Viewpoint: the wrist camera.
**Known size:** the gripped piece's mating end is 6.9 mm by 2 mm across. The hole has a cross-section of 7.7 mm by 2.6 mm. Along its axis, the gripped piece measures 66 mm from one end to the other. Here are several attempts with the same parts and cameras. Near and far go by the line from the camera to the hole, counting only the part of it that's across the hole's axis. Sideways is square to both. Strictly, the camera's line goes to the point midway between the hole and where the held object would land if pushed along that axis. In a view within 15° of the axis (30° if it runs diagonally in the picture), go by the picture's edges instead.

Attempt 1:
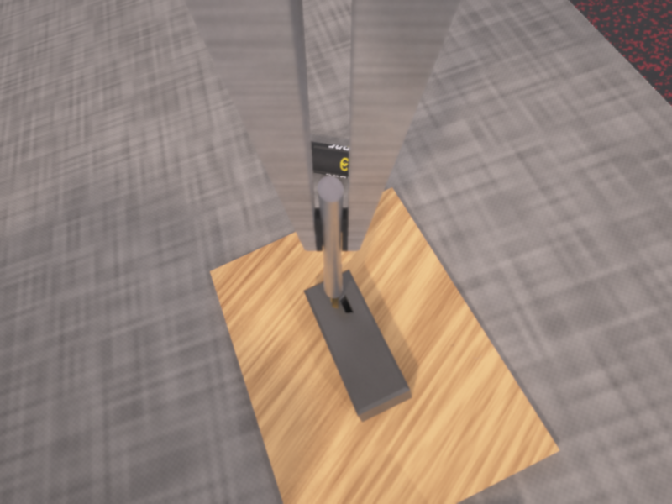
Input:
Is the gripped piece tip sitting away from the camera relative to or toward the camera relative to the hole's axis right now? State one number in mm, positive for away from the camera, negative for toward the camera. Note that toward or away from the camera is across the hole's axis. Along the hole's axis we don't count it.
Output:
3.2
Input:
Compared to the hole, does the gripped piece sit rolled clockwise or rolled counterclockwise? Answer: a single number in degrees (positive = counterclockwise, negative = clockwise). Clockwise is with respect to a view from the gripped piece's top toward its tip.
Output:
-12
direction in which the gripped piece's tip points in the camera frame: [0.00, 0.52, 0.85]
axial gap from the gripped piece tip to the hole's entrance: 0.3 mm

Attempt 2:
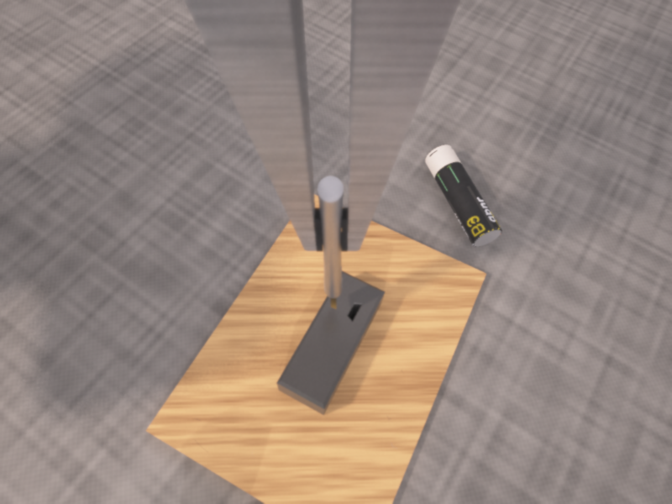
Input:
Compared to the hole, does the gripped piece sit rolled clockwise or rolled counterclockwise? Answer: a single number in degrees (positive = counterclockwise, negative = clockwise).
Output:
27
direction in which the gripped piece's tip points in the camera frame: [0.00, 0.52, 0.85]
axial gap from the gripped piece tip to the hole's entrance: 7.9 mm

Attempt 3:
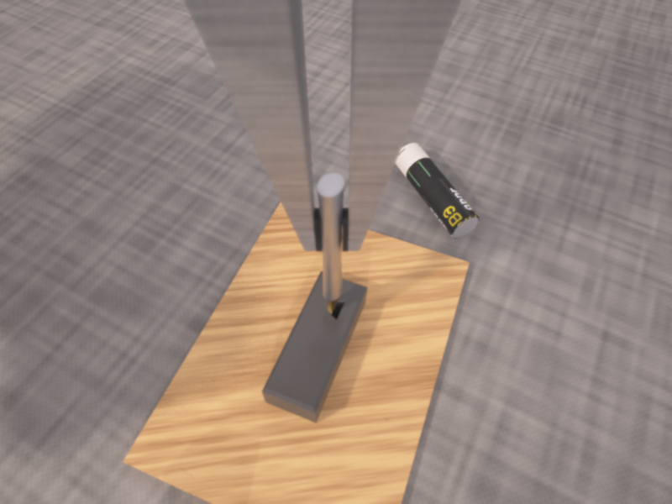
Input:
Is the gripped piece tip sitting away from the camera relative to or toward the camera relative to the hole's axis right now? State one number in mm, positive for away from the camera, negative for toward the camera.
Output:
1.3
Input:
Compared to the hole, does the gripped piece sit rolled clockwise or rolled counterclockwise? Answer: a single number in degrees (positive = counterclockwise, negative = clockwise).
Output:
-2
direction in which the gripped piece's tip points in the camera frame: [-0.01, 0.56, 0.83]
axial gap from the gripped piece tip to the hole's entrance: 0.2 mm

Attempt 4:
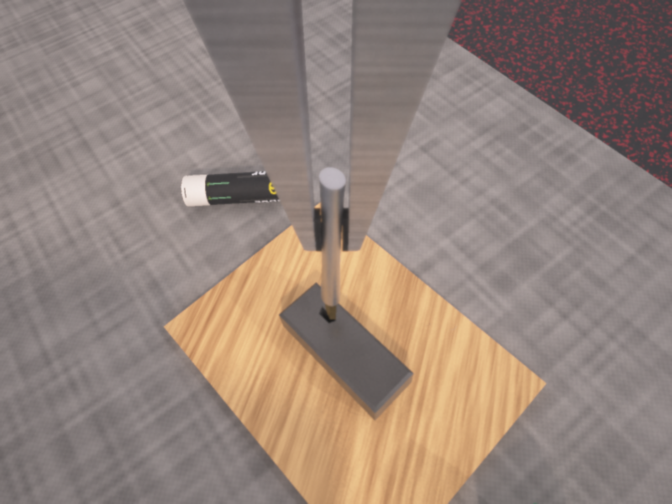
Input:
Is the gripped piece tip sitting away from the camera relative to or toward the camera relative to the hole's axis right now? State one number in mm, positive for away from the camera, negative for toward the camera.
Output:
-1.3
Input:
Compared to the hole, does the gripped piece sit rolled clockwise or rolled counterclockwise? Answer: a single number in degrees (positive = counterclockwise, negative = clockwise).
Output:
-24
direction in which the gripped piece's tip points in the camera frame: [-0.03, 0.63, 0.78]
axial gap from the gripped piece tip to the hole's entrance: 4.8 mm

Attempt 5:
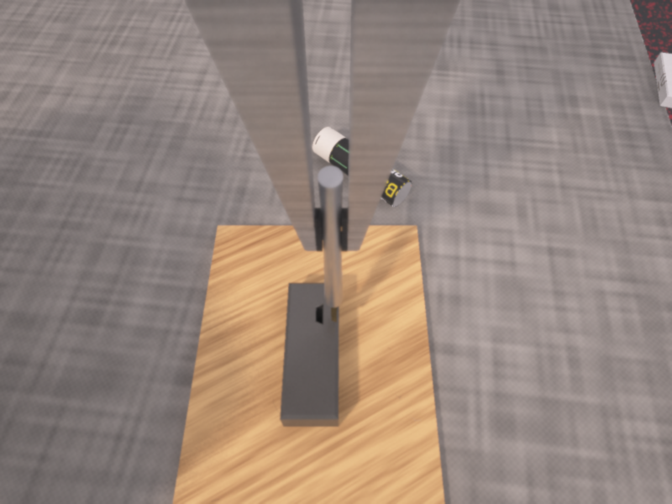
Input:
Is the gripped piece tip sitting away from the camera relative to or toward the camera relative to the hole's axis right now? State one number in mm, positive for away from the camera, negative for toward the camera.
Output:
-1.8
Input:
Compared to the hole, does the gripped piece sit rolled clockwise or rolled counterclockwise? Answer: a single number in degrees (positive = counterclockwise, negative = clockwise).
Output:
0
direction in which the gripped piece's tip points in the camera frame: [0.00, 0.64, 0.76]
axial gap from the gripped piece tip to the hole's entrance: 2.5 mm

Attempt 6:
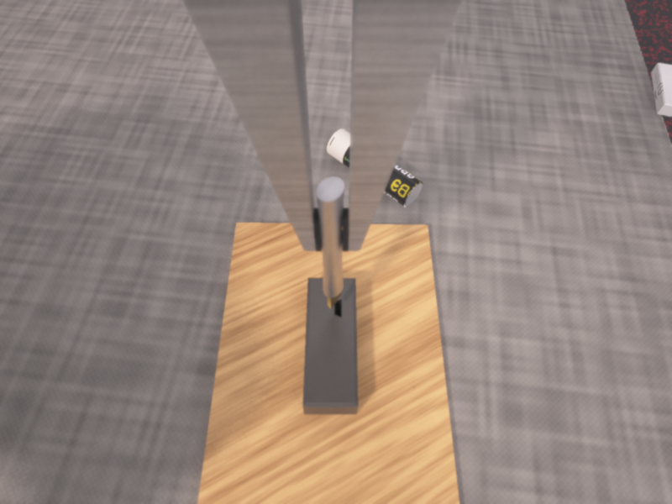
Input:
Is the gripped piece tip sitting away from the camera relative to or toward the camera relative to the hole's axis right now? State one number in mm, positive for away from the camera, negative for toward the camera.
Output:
-1.5
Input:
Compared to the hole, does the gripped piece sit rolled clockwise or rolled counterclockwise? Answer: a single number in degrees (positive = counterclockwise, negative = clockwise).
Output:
-31
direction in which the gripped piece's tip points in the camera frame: [0.00, 0.52, 0.85]
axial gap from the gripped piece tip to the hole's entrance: 8.9 mm

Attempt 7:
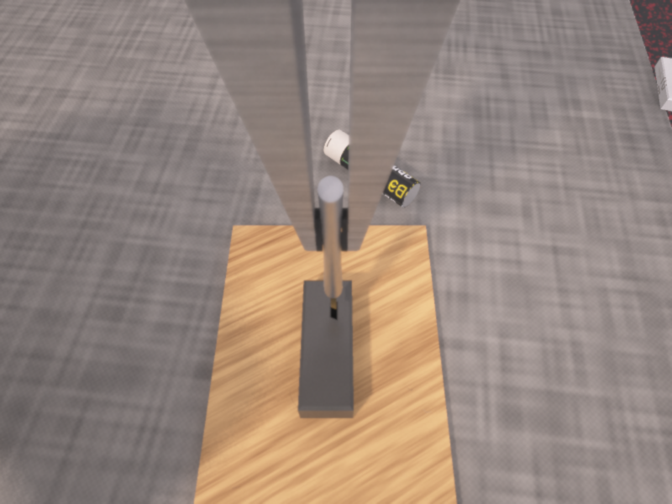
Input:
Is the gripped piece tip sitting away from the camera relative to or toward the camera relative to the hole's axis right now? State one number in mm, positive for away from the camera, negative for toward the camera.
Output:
0.0
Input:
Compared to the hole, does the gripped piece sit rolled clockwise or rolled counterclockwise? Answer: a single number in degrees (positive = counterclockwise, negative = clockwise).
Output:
0
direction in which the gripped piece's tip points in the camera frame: [0.00, 0.52, 0.85]
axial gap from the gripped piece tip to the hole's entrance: 8.1 mm
